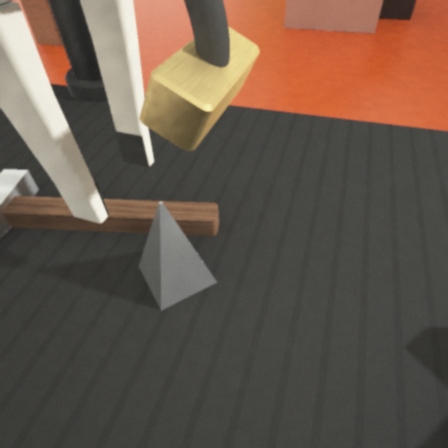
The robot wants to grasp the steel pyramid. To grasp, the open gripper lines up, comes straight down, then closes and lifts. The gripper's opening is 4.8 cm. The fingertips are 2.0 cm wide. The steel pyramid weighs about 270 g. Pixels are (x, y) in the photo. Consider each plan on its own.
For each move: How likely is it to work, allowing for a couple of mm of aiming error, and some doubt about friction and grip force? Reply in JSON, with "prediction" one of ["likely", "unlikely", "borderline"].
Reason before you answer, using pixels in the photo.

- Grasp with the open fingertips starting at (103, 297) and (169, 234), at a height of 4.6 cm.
Way in: a finger hits the steel pyramid at (160, 204).
Answer: {"prediction": "unlikely"}

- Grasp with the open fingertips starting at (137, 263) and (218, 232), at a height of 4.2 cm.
Way in: clear.
The fingers overlap it by 1.3 cm from their tips.
Width at the pads: 1.4 cm
Once gripped, the pads press on it about 15° from head-on.
Weight: about 270 g
Center of mass: (173, 258), 0.6 cm horizontally from the middle of where it's gripped
The pads can hold that.
Answer: {"prediction": "likely"}

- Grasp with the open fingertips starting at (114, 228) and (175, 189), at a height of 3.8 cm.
Way in: clear.
Between the pads: nothing. They close 0.9 cm to the side of it.
Answer: {"prediction": "unlikely"}

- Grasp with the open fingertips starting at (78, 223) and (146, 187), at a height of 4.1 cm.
Way in: clear.
Between the pads: nothing. They close 2.5 cm to the side of it.
Answer: {"prediction": "unlikely"}
